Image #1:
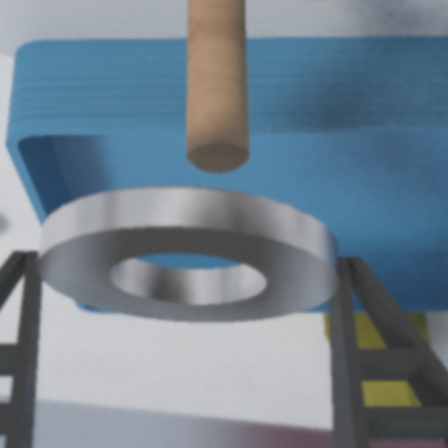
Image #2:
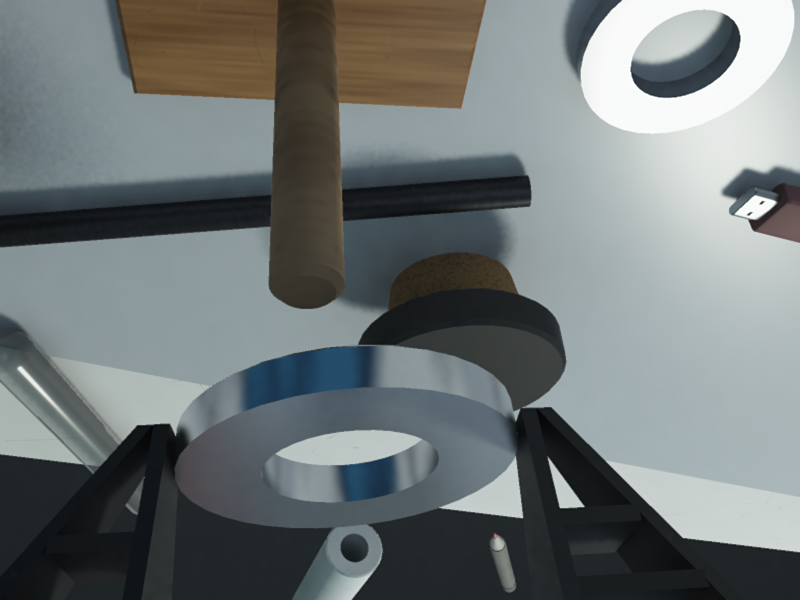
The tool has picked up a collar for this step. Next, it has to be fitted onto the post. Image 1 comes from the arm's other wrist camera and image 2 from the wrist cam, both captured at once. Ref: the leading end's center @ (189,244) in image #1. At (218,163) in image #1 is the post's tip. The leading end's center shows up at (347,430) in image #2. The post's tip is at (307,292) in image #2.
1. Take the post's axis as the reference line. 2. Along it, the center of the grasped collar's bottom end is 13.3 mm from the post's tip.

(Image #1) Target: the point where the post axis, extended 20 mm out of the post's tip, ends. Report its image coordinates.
(219,317)
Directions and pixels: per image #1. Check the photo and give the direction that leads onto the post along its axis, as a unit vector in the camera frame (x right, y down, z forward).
[0.00, -0.87, 0.49]
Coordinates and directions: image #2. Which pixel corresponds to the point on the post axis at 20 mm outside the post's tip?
(307,469)
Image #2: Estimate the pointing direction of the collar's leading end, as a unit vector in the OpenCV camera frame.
[-0.12, -0.82, 0.56]
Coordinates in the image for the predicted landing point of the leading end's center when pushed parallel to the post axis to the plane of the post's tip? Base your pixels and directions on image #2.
(344,323)
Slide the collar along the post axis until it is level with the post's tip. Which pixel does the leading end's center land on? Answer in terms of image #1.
(190,141)
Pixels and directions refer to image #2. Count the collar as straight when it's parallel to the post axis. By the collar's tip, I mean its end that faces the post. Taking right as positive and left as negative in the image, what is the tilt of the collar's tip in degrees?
-3°
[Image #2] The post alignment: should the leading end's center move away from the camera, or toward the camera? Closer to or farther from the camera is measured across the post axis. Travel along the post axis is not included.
toward
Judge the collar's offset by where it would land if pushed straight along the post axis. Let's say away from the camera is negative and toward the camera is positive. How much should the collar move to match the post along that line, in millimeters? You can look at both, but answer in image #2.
+6.2 mm
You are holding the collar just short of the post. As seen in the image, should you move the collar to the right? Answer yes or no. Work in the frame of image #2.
No
